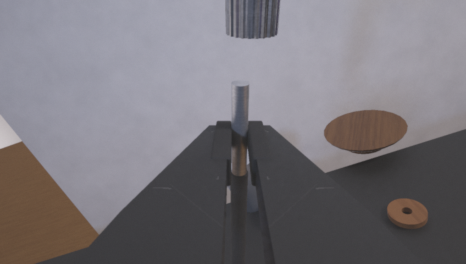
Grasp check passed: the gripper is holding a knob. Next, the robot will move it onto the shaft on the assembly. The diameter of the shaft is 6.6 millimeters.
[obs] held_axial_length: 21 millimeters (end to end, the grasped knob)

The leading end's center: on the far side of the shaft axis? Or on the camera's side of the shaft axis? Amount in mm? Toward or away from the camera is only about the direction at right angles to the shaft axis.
0.7 mm to the camera's side

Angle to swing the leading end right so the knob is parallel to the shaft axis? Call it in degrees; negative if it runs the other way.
0

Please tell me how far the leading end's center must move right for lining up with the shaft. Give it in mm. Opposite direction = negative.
-3.4
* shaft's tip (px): (240, 83)
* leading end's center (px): (251, 33)
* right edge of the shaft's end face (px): (249, 83)
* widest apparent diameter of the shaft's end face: 18 px
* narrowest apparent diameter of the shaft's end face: 6 px
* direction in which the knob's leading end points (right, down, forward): [0.00, 0.85, 0.53]
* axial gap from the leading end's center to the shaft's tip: 17.1 mm
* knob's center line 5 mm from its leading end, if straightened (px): (252, 16)
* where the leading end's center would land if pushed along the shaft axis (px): (249, 83)
